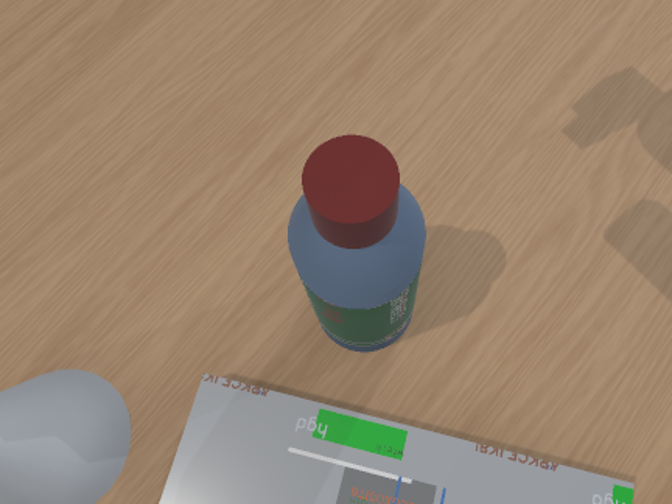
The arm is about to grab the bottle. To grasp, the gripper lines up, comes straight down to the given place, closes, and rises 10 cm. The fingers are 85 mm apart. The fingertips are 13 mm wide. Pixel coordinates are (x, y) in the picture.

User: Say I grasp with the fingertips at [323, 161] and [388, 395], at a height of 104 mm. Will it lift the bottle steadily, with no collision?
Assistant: Yes
